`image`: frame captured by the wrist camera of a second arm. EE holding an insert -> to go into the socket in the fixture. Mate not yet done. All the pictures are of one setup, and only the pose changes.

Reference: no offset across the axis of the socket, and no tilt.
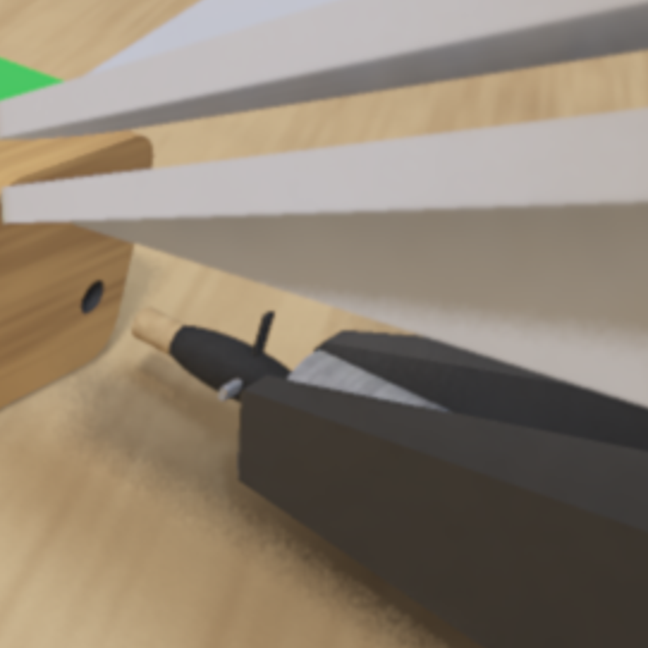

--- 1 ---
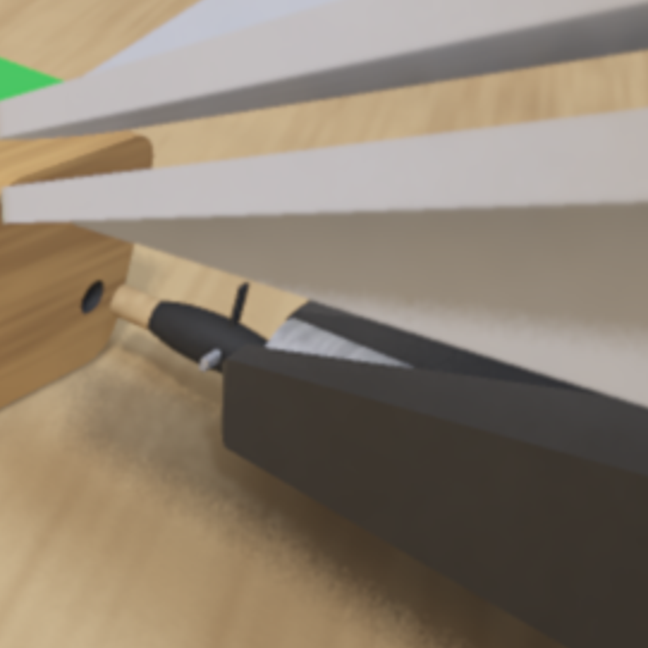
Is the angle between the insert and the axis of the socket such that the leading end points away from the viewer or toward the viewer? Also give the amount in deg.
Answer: Toward, 3 degrees
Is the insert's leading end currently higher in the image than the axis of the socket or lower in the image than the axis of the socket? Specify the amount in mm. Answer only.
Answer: Higher, 1.5 mm
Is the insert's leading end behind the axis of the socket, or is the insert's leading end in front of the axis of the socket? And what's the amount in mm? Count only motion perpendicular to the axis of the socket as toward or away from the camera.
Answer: Behind, 2.7 mm
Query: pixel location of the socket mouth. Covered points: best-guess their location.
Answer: x=92, y=297
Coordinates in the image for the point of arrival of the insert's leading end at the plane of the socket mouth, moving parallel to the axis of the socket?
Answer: x=104, y=292
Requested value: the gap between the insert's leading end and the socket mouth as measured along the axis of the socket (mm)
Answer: 2.7 mm

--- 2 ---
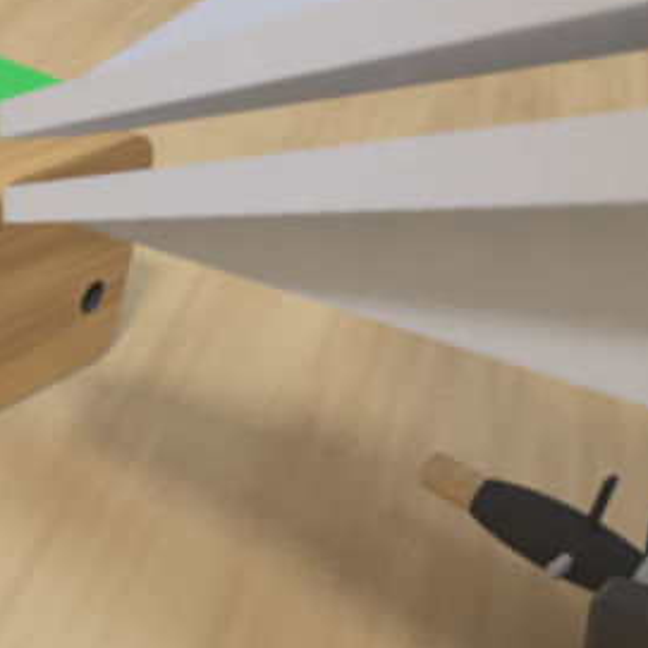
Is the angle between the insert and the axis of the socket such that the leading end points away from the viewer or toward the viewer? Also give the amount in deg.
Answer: Away, 4 degrees
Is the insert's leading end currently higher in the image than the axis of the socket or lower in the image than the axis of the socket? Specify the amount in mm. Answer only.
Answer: Lower, 0.1 mm
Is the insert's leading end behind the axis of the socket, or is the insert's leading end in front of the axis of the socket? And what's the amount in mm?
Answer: Behind, 0.1 mm
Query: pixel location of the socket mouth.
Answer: x=92, y=297
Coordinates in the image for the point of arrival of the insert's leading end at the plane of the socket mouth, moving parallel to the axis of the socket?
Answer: x=92, y=297
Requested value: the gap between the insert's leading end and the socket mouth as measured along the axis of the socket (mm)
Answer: 50.9 mm

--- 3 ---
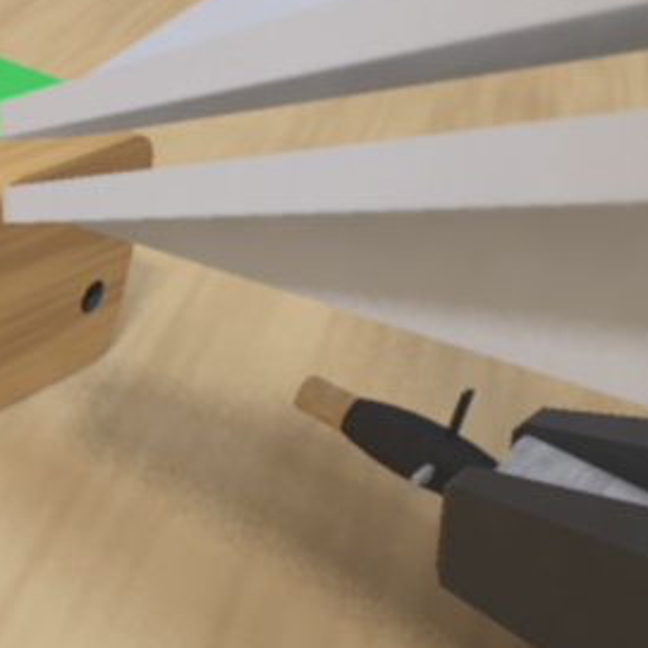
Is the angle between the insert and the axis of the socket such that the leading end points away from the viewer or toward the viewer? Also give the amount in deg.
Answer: Toward, 1 degree
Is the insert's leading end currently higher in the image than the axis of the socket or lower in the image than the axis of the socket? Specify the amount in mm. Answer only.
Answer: Higher, 1.5 mm
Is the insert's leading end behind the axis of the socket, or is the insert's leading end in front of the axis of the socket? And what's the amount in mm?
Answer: In front, 3.8 mm
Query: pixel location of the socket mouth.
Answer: x=92, y=297
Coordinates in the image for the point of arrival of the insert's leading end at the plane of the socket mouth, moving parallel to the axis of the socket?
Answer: x=87, y=282
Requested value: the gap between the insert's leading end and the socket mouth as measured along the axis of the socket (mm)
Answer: 34.7 mm

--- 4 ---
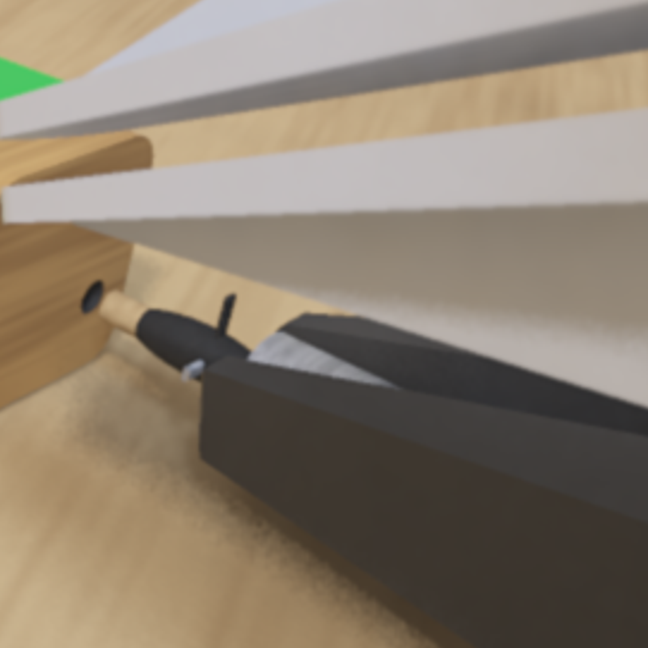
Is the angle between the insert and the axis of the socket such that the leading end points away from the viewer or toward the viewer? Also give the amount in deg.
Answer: 0 degrees
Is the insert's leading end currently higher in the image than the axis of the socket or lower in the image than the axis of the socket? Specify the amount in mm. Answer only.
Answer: 0.0 mm
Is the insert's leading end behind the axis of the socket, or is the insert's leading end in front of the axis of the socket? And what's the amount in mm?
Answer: 0.0 mm
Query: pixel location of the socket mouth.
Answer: x=92, y=297
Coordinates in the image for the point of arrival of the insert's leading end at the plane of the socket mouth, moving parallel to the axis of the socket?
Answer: x=92, y=297
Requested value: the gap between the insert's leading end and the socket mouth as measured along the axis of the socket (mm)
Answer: 3.0 mm
